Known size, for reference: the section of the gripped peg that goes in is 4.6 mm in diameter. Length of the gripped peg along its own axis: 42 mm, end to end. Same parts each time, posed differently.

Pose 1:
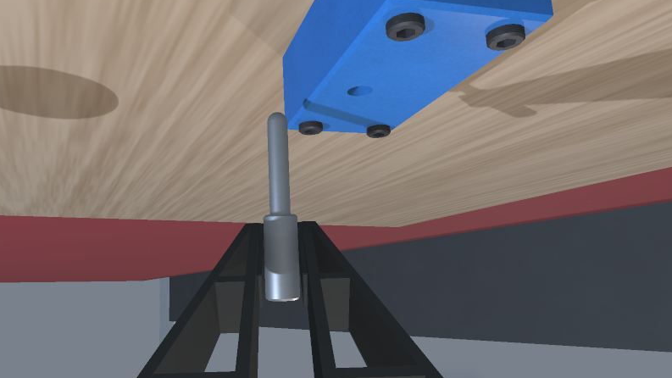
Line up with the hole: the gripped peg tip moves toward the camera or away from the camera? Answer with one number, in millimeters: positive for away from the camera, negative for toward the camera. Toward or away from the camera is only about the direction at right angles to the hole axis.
-0.2
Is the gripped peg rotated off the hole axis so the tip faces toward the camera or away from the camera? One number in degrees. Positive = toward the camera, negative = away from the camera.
6
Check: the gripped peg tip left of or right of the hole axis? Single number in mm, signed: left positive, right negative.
18.8

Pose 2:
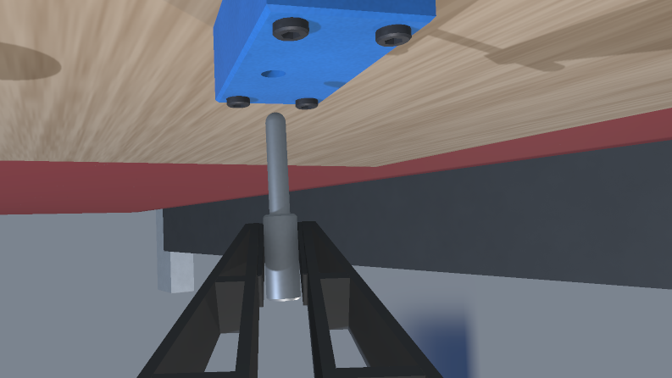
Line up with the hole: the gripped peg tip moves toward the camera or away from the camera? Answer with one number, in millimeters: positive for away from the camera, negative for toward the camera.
1.1
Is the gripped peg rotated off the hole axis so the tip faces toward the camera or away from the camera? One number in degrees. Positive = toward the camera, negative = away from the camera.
-2
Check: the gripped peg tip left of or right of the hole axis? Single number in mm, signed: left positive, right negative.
-0.1
